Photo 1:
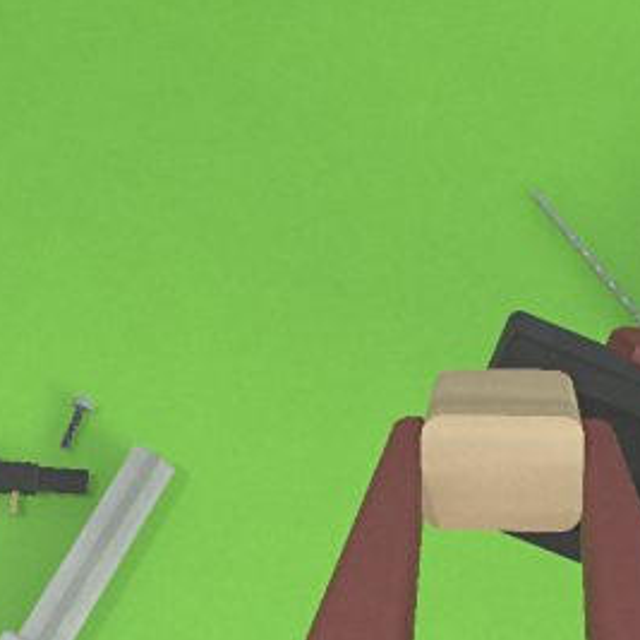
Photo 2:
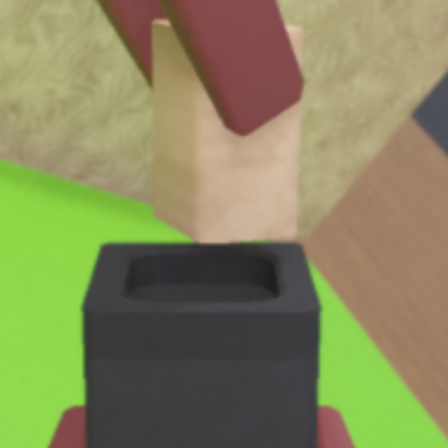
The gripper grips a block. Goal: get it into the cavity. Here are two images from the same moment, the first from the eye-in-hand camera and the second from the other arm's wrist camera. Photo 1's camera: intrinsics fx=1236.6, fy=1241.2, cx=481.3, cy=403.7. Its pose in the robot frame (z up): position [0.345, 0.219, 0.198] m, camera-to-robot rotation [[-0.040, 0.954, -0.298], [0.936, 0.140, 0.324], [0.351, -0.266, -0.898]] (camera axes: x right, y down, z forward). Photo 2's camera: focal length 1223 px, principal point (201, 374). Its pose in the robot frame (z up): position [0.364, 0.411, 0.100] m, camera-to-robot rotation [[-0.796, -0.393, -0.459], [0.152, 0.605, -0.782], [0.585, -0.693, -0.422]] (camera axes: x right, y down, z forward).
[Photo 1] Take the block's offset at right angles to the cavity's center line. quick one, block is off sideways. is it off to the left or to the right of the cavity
to the left
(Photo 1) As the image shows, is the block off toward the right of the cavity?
No
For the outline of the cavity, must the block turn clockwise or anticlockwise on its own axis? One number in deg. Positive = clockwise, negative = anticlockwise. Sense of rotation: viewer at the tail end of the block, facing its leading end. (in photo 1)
22
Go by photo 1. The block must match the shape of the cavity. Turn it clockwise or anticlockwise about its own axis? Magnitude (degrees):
Clockwise, 22 degrees
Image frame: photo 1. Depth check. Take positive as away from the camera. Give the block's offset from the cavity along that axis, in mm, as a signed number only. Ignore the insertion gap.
-8.4
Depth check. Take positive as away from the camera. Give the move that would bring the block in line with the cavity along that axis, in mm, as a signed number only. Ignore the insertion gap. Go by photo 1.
+8.4
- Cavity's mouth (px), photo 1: (580, 466)
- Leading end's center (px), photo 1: (502, 419)
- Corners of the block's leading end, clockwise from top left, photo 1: (433, 368), (573, 370), (570, 470), (433, 468)
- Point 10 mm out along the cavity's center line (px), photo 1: (584, 488)
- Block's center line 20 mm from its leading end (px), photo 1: (502, 462)
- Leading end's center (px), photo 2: (222, 223)
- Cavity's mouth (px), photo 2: (201, 273)
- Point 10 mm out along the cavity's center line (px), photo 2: (201, 190)
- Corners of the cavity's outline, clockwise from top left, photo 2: (130, 249), (272, 249), (283, 300), (119, 300)
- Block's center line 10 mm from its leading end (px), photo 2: (224, 145)
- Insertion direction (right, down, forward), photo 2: [0.00, 0.94, 0.34]
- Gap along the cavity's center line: 3.1 mm
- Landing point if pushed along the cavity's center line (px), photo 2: (222, 247)
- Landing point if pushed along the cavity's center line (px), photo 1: (503, 414)
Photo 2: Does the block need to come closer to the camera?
Yes.
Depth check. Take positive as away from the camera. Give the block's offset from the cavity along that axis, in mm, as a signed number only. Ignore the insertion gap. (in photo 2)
+12.8
